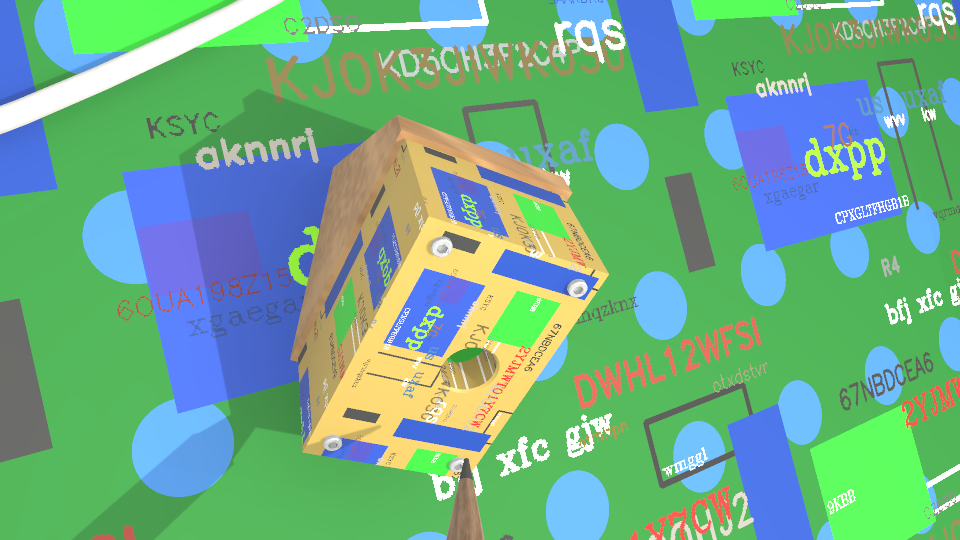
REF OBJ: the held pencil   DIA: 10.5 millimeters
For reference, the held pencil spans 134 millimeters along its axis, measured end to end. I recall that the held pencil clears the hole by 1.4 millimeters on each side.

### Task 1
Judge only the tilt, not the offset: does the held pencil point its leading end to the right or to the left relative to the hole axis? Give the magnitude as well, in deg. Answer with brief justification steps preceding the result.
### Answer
Leading end at (466, 459)
10 mm back along its center line: (465, 497)
If it were straight, that would be at (476, 497)
The difference has a component of 10.0 px to the left
At about 4.81 px/mm, that's 10.0 / 4.81 = 2.1 mm
Its tail end leans asin(2.1 / 10) = 12° that way, so its leading end points to the right
Answer: right, 12°
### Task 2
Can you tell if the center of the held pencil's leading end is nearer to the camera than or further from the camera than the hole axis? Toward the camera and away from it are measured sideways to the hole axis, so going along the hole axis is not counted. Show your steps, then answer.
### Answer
Leading end at (466, 459), hole at (469, 370)
Gap along the axis ≈ 19.8 mm
Pushed straight in, it lands at (449, 394)
Its miss has a component of 17.8 px further from the camera
Scale that way ≈ 2.96 px/mm
Offset = 17.8 / 2.96 = 6.0 mm
Answer: further
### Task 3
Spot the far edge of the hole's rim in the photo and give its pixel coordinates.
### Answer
(474, 389)
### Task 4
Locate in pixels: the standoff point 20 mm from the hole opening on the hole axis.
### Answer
(488, 435)
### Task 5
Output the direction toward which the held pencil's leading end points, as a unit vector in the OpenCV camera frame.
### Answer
[0.01, -0.60, 0.80]
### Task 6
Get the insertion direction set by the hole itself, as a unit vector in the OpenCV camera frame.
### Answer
[-0.21, -0.58, 0.79]
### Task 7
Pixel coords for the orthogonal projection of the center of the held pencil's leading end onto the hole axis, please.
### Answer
(488, 434)
